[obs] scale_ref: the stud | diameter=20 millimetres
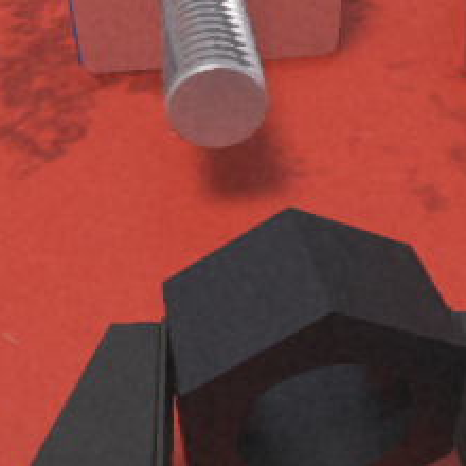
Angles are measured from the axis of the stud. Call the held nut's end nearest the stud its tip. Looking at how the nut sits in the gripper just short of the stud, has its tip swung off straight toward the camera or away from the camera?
Its tip has swung 2.9° away from the camera.
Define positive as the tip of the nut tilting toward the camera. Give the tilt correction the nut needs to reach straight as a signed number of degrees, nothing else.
2.9
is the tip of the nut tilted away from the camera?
yes
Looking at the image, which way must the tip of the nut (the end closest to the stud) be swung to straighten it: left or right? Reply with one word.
right
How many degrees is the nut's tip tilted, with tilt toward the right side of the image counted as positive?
-6.0°
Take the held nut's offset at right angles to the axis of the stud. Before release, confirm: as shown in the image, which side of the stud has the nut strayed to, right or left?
Right
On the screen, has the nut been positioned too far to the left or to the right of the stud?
It has been positioned too far to the right.
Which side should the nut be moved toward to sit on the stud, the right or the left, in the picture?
left
